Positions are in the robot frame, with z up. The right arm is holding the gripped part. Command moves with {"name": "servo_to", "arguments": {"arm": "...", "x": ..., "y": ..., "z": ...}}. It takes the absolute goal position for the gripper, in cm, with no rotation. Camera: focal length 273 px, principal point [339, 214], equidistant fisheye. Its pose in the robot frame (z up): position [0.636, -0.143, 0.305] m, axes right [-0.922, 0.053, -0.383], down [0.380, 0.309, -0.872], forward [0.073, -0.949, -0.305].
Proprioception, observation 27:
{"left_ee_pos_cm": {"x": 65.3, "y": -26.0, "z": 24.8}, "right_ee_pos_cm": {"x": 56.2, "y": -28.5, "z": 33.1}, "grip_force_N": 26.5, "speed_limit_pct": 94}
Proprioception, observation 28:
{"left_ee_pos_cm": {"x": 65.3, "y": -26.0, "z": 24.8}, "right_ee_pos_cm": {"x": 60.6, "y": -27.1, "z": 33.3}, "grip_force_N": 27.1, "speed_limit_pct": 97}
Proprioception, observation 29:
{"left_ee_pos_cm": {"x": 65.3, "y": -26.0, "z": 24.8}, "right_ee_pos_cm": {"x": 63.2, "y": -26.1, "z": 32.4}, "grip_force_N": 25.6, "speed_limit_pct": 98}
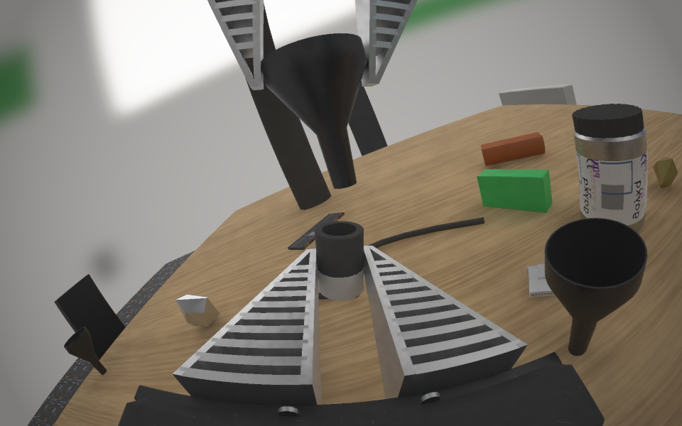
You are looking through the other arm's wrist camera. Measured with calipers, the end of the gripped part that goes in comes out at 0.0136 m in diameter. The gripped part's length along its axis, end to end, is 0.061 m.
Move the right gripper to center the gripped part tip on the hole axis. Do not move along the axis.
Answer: {"name": "servo_to", "arguments": {"arm": "right", "x": 63.6, "y": -25.3, "z": 32.5}}

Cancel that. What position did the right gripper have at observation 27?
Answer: {"x": 56.2, "y": -28.5, "z": 33.1}

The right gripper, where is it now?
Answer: {"x": 63.2, "y": -26.1, "z": 32.4}

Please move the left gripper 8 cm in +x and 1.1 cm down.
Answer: {"name": "servo_to", "arguments": {"arm": "left", "x": 73.3, "y": -26.0, "z": 23.7}}

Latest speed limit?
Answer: 98%
